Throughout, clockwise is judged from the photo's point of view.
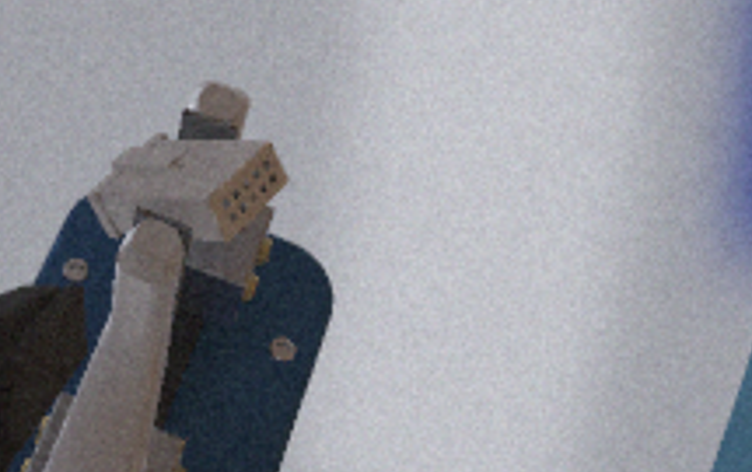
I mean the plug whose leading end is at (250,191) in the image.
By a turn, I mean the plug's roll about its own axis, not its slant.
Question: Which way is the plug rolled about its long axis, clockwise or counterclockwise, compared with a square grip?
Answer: clockwise
